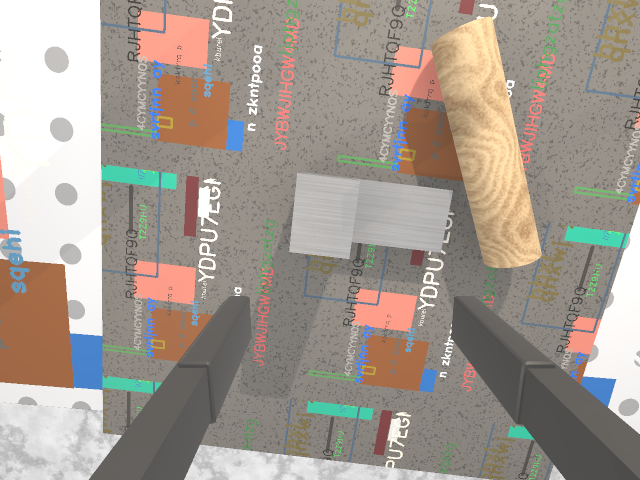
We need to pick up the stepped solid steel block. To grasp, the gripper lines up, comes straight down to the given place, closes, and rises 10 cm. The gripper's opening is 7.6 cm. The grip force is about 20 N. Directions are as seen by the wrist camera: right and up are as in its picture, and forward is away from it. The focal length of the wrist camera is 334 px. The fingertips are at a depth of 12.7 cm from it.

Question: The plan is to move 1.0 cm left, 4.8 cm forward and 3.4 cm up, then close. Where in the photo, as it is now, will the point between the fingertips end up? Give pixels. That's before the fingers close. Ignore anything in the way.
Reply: (323, 230)

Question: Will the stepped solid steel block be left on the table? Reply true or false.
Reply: true

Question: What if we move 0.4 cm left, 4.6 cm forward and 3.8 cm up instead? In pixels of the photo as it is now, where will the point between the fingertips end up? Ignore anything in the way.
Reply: (335, 222)

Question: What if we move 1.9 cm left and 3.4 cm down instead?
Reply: (299, 406)
